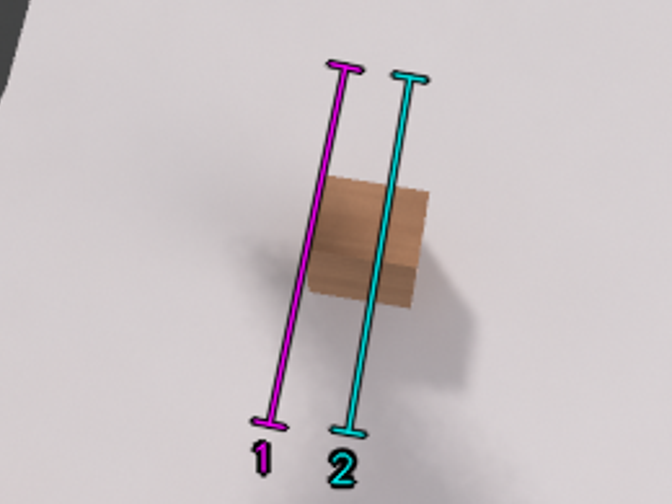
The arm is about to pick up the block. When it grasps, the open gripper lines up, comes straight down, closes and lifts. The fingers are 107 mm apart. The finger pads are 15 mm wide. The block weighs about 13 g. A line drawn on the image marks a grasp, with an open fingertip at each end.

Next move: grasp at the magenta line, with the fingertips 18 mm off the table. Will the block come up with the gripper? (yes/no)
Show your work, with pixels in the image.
Open fingertips: [269, 424] and [345, 66]
Way in: clear.
The fingers overlap it by 14 mm from their tips.
Width at the pads: 21 mm
Once gripped, the pads press on it head-on.
Weight: about 13 g
Center of mass: [366, 243], 13 mm horizontally from the middle of where it's gripped
The pads can hold that.
Answer: yes
